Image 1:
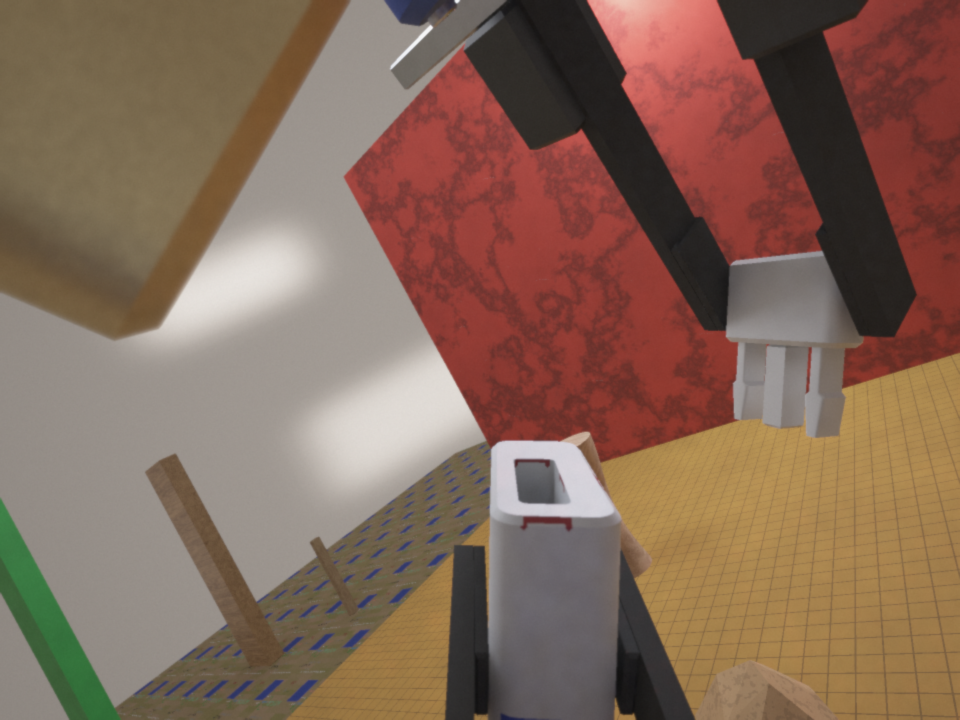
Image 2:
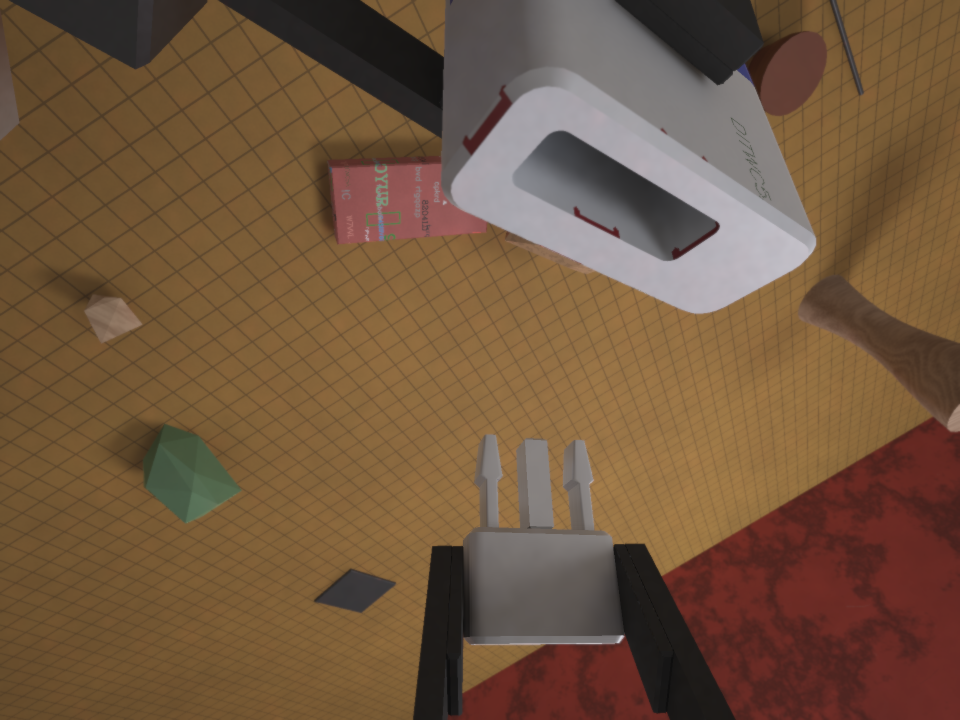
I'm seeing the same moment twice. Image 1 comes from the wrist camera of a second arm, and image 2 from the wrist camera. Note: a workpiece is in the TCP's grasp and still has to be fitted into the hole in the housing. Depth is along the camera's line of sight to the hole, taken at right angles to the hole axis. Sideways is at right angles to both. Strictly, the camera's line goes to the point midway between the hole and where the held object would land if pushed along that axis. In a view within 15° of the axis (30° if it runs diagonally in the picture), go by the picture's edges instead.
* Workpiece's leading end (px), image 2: x=531, y=442
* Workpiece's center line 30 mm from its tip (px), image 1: x=791, y=276
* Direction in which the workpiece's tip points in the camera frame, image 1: [-0.01, 1.00, 0.09]
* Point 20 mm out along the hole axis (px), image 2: x=657, y=392
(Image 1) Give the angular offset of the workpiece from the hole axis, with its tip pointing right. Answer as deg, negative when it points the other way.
0
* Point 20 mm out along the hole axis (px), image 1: x=541, y=347
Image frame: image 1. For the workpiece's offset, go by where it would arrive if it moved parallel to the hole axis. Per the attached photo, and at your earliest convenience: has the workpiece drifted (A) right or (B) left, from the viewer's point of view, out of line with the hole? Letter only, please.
A
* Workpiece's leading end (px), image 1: x=782, y=426
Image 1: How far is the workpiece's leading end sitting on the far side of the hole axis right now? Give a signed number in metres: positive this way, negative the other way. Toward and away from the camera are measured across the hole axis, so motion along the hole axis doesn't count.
0.0442
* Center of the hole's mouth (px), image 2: x=621, y=205
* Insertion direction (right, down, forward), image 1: [-0.01, 1.00, 0.09]
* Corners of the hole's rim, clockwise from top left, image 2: x=556, y=124, x=725, y=226, x=669, y=264, x=505, y=181
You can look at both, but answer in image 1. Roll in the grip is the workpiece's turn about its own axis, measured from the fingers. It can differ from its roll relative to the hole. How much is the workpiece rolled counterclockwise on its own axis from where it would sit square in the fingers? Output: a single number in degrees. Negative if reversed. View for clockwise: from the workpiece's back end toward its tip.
-11
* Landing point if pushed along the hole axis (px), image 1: x=781, y=439
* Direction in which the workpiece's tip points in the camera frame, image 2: [-0.01, -0.88, 0.48]
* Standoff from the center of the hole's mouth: 0.0028 m
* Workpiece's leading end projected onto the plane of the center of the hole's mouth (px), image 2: x=530, y=429
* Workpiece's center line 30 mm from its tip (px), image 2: x=542, y=617
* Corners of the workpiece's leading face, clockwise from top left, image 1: x=733, y=418, x=755, y=416, x=839, y=435, x=815, y=438
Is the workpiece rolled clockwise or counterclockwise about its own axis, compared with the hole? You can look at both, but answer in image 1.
Counterclockwise
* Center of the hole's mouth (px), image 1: x=538, y=478
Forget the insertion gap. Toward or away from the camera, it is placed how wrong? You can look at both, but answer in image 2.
Too far away from the camera
